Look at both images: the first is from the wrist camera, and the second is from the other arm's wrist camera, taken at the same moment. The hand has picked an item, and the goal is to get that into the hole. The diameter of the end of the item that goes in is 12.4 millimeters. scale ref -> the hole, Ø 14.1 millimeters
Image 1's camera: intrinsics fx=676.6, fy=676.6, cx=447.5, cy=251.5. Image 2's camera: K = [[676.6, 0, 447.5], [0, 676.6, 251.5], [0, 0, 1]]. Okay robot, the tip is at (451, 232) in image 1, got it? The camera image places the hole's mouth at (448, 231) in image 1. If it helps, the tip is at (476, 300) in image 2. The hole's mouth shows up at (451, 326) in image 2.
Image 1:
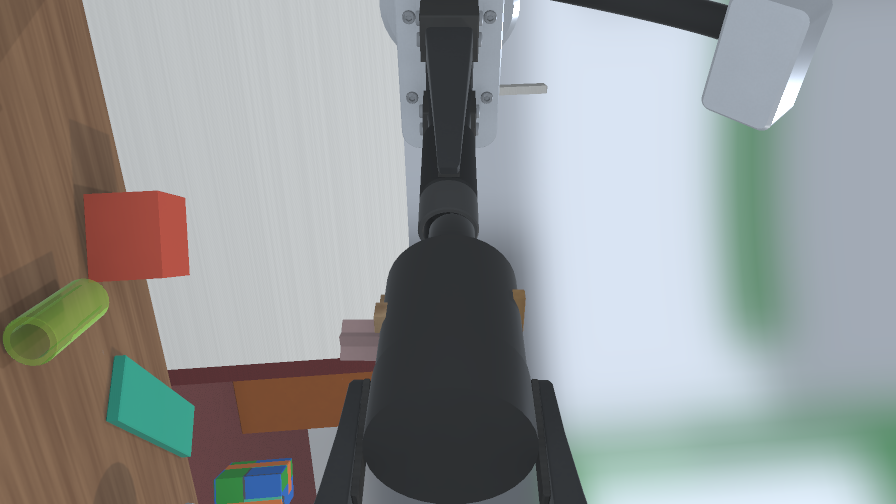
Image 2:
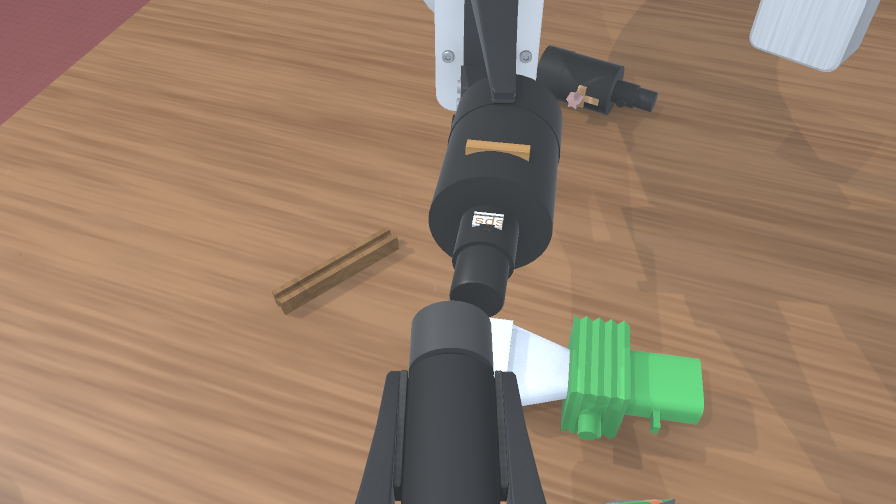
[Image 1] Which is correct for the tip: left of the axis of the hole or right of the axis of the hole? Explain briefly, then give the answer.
Tip at (451, 232), hole at (448, 231)
Gap along the axis ≈ 6.4 mm
Pushed straight in, it lands at (451, 216)
Its miss has a component of 3.5 px right
Scale that way ≈ 3.59 px/mm
Offset = 3.5 / 3.59 = 1.0 mm
Final answer: right
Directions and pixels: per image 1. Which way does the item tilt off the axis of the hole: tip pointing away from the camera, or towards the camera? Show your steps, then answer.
If it were straight, the item would be seen about 42° from end-on
It's seen about 33° from end-on
Its back end leans 42 - 33 = 9° towards the camera, so its tip points away from the camera
Final answer: away
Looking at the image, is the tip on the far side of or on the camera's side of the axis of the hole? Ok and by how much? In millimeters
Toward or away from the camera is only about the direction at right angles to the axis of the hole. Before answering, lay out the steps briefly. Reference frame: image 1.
Image 1: tip at (451, 232), hole at (448, 231)
Image 2: tip at (476, 300), hole at (451, 326)
Let g be the gap along the axis, d the offset away from image 1's camera, and s the offset to the right in image 1
s ≈ 1.0 mm
In image 1 it looks 0.1 mm out along the axis: 0.66 g + 0.75 d = 0.1
In image 2 it looks 5.5 mm across the axis (right is positive): -1.0 d = 5.5
Solving: g = 6.4 mm, d = -5.5 mm
Final answer: 5.5 mm to the camera's side
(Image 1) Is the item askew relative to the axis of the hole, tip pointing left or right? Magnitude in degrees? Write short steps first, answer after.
Tip at (451, 232)
50 mm back along its center line: (451, 362)
If it were straight, that would be at (452, 386)
The difference has a component of 1.0 px left
At about 4.73 px/mm, that's 1.0 / 4.73 = 0.2 mm
Its back end leans asin(0.2 / 50) = 0° that way
Final answer: 0°
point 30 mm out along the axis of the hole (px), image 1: (447, 311)
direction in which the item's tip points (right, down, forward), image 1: [0.01, -0.56, 0.83]
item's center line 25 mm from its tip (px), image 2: (489, 226)
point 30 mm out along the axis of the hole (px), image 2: (451, 232)
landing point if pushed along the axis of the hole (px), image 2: (477, 323)
